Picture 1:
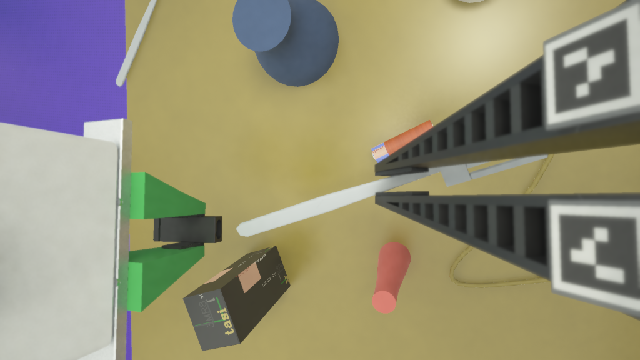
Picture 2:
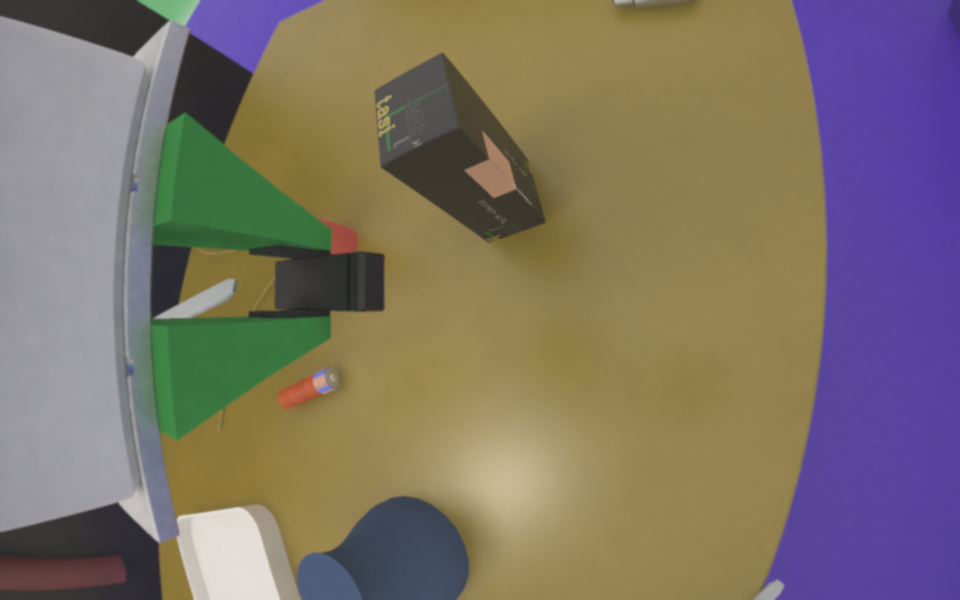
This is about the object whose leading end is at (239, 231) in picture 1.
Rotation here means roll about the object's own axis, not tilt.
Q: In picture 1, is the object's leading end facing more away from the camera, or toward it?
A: away
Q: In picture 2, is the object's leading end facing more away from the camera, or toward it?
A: toward
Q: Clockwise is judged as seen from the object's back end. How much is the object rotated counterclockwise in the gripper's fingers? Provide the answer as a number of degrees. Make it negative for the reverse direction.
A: 29.4
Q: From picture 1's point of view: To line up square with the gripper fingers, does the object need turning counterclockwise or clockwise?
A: clockwise
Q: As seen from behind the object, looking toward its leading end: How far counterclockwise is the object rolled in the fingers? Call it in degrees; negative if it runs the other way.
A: 29.4
